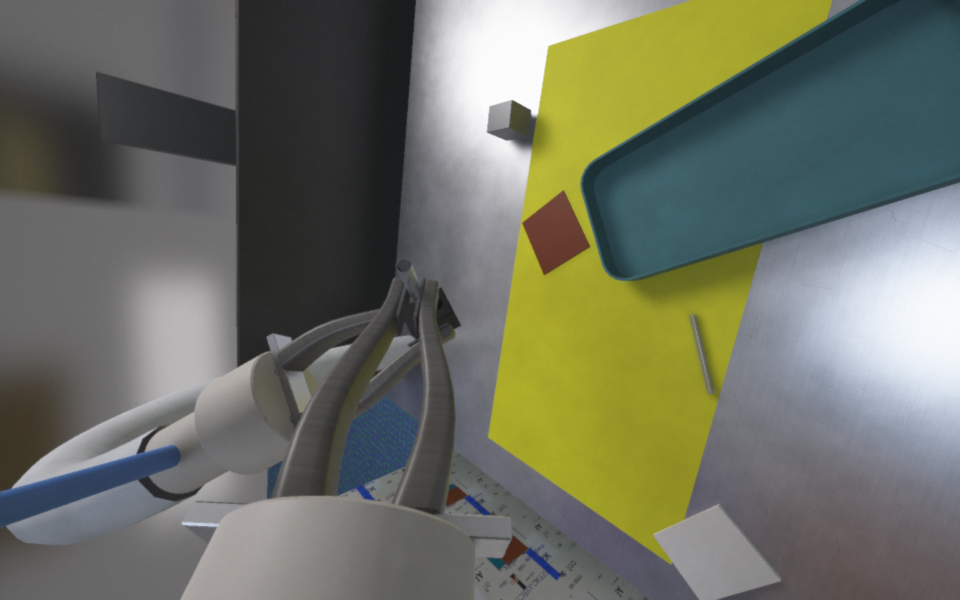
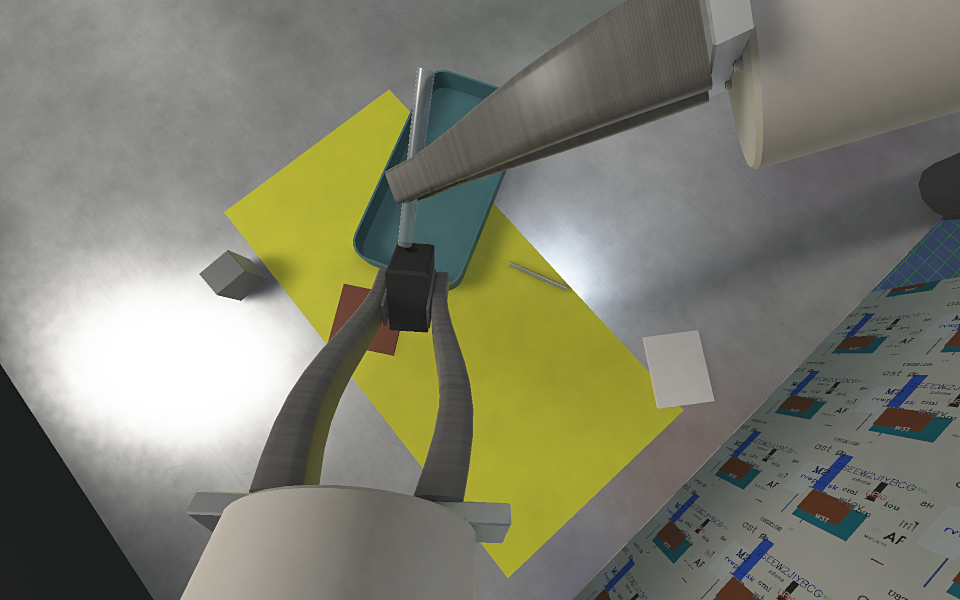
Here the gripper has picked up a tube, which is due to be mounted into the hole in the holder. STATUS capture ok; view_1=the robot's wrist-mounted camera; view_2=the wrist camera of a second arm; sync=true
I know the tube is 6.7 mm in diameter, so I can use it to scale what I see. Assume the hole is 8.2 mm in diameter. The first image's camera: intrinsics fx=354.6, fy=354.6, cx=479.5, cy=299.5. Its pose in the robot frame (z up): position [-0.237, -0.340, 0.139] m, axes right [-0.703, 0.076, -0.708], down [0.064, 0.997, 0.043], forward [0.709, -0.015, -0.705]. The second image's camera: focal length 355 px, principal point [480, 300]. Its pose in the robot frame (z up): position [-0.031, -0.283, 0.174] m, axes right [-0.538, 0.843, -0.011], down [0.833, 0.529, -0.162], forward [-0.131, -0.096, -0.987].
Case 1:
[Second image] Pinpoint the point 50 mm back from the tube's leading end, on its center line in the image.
[418, 132]
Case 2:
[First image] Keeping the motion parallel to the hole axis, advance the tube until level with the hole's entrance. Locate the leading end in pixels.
[423, 306]
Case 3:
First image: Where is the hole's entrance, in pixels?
[436, 303]
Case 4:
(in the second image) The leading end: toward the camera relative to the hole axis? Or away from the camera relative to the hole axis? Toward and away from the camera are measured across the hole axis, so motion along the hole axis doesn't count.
Toward
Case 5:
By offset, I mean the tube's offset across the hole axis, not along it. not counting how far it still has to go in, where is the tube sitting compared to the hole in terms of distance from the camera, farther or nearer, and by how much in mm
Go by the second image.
nearer, 8 mm
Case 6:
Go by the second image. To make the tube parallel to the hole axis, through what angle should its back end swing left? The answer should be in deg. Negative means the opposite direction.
8
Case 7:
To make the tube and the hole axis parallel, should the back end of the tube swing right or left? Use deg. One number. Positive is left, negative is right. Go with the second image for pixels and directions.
8
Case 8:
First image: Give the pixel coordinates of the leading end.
[420, 303]
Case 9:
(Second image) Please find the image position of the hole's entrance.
[412, 248]
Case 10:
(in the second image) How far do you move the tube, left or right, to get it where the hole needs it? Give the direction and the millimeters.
4 mm right
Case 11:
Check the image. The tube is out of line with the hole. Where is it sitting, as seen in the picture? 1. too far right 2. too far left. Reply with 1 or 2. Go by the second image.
2
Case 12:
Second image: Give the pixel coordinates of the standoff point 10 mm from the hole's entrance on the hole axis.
[412, 230]
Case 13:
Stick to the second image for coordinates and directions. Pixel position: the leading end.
[404, 244]
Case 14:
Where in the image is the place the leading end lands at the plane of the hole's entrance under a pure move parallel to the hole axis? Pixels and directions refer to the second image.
[405, 256]
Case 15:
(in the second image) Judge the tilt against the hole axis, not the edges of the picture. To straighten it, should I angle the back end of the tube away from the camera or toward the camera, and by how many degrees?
Toward the camera, 4 degrees
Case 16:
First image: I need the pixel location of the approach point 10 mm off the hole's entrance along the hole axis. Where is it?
[433, 298]
